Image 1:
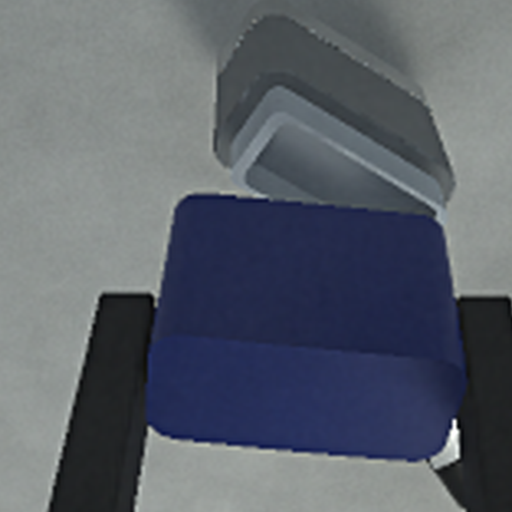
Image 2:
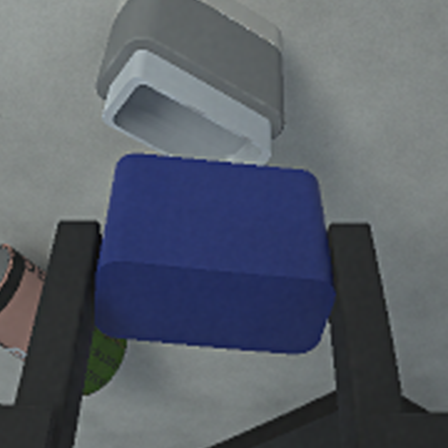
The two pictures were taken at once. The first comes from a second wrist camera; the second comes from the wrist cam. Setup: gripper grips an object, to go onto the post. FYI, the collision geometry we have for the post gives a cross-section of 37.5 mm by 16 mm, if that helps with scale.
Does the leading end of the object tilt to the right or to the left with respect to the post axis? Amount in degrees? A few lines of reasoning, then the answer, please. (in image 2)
Leading end at (214, 199)
30 mm back along its center line: (212, 306)
If it were straight, that would be at (204, 317)
The difference has a component of 7.1 px to the right
At about 5.55 px/mm, that's 7.1 / 5.55 = 1.3 mm
Its rear end leans asin(1.3 / 30) = 2° that way, so its leading end points to the left
So: 2 degrees left
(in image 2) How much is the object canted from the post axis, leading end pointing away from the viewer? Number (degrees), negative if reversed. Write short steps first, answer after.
If it were straight, the object would be seen about 45° from end-on
It's seen about 40° from end-on
Its rear end leans 45 - 40 = 5° toward the viewer, so its leading end points away from the viewer
So: 5
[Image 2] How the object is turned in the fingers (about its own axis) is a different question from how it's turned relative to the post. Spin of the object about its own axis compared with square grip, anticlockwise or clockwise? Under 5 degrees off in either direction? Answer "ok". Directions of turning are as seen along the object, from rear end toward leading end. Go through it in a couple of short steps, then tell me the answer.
Across its leading end, its midline runs from (113, 189) to (313, 209)
Square in the fingers, that would run from (114, 198) to (314, 200)
So it's rolled about 7° clockwise
So: clockwise
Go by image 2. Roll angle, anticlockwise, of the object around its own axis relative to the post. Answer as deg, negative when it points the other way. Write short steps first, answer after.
Across its leading end, its midline runs from (113, 189) to (313, 209)
Matched to the post, that would run from (127, 153) to (293, 242)
So it's rolled about 28° anticlockwise
So: 28
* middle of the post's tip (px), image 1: (341, 197)
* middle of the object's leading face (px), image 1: (305, 255)
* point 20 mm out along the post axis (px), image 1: (351, 261)
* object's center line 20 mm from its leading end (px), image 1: (304, 345)
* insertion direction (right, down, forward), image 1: [0.08, -0.53, 0.85]
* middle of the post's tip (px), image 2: (187, 136)
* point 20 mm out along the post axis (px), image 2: (179, 199)
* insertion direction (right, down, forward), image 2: [0.16, -0.69, 0.71]
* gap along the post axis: 18.9 mm
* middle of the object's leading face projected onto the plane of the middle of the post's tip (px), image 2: (219, 139)
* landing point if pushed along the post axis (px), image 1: (300, 194)
